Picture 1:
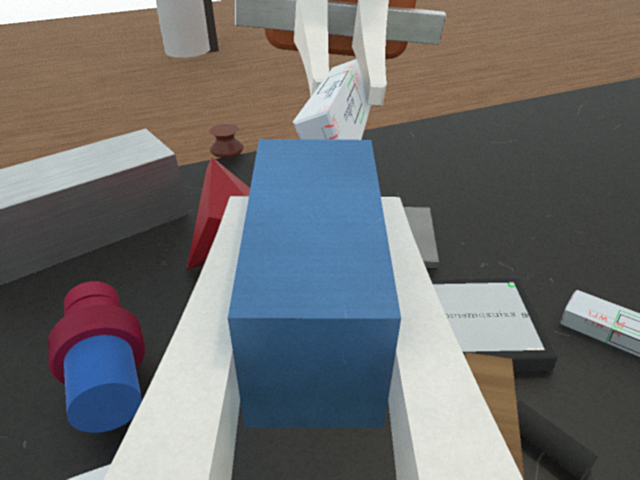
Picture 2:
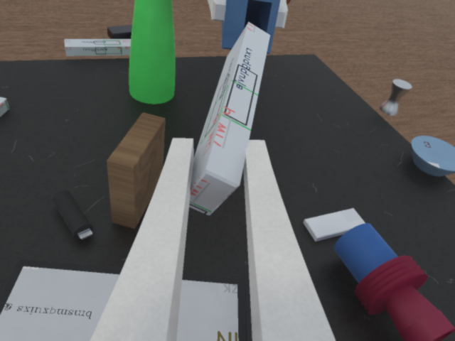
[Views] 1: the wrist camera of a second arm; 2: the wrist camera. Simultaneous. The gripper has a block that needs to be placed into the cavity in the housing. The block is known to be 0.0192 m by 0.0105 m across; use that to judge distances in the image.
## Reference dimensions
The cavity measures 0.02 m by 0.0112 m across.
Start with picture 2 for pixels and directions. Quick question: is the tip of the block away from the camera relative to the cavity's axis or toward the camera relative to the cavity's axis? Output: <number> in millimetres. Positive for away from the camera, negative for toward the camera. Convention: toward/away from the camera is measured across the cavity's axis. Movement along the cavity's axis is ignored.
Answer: 1
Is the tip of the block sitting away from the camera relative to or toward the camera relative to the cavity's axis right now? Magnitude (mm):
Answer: away, 1 mm
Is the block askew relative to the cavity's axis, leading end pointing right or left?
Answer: right
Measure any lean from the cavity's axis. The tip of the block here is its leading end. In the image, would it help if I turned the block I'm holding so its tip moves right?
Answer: No
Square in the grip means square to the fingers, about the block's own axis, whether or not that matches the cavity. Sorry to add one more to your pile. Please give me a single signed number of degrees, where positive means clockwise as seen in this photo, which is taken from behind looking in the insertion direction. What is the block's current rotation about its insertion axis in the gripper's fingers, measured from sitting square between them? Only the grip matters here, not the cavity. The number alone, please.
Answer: 26
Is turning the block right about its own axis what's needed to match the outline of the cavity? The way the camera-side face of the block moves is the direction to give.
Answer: no
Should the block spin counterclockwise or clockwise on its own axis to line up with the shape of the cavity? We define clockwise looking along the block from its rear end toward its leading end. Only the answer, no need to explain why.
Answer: counterclockwise
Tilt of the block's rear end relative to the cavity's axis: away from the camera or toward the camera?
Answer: away
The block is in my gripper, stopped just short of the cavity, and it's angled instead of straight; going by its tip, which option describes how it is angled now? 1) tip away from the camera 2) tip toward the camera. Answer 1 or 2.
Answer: 2
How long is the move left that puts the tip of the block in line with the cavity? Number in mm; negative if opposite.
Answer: -5
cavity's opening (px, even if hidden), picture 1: (302, 188)
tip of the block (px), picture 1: (322, 149)
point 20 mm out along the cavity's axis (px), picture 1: (304, 147)
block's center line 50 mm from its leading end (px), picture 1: (343, 104)
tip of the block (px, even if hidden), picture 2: (248, 45)
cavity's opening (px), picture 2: (256, 23)
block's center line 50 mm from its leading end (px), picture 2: (227, 121)
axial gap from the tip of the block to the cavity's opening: 24 mm
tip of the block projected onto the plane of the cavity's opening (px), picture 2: (245, 27)
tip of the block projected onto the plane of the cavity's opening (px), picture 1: (323, 197)
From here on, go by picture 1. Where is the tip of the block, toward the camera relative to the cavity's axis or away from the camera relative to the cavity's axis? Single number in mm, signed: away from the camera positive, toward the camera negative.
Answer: 2
